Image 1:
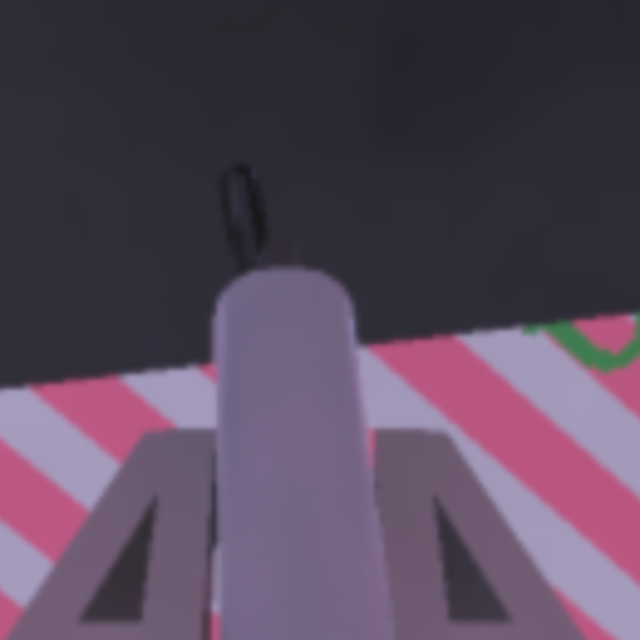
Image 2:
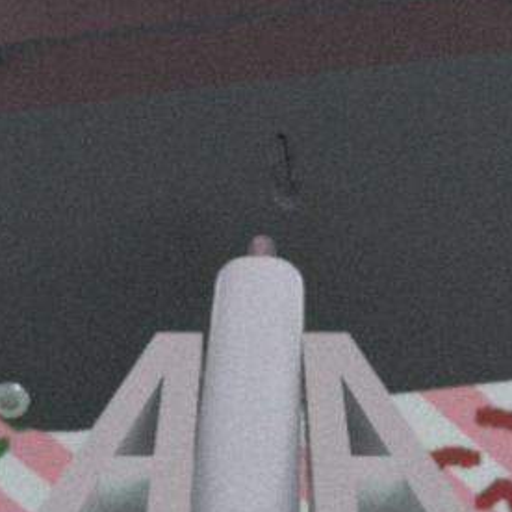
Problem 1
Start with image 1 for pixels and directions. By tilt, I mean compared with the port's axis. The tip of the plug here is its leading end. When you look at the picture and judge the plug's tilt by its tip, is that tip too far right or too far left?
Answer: The tip is too far left.

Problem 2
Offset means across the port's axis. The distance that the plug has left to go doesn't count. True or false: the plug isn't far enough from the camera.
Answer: True

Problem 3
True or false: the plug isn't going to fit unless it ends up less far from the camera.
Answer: False

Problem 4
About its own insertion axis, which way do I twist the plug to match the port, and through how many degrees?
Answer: Counterclockwise, through 8 degrees.

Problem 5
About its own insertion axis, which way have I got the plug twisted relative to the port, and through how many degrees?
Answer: Clockwise, through 8 degrees.

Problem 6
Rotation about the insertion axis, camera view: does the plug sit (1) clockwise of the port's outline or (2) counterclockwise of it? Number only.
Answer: 1

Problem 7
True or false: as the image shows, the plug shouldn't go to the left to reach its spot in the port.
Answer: False

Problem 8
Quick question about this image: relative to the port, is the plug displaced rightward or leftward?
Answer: It's displaced rightward.
